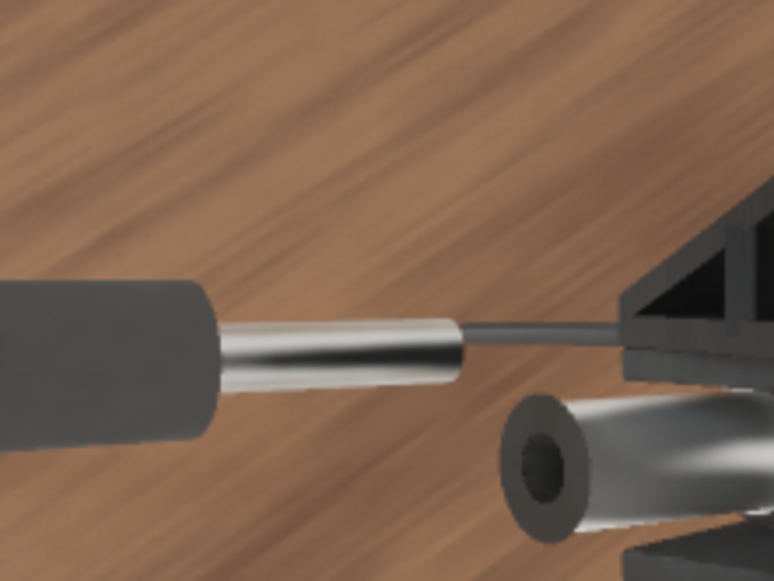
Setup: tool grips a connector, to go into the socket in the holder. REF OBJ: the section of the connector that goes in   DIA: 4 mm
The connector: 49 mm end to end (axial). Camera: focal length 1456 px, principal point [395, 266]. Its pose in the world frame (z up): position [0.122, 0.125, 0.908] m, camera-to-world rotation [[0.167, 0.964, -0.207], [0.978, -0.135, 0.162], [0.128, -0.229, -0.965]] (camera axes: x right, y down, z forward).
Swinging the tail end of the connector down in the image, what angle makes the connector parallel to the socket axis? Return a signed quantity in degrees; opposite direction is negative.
0
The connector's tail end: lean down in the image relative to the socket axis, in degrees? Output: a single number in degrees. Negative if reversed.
0
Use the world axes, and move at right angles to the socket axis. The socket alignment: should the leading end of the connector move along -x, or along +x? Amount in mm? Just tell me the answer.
+x, 7.5 mm
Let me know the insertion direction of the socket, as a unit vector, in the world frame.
[0.03, 0.92, -0.39]
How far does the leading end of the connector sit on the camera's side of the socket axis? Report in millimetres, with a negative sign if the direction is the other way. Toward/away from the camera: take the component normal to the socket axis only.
2.2
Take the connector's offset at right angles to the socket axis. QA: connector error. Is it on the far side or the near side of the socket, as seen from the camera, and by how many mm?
Near side, 2.2 mm
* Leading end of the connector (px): [454, 350]
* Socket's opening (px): [543, 468]
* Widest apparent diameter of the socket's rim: 72 px
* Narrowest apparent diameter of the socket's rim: 43 px
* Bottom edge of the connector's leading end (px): [455, 372]
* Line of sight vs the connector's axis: 56 deg
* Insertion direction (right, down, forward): [0.85, 0.00, 0.52]
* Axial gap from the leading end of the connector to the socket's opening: 7.9 mm
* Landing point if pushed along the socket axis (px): [554, 346]
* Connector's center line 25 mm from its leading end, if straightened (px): [67, 363]
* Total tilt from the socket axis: 0 deg
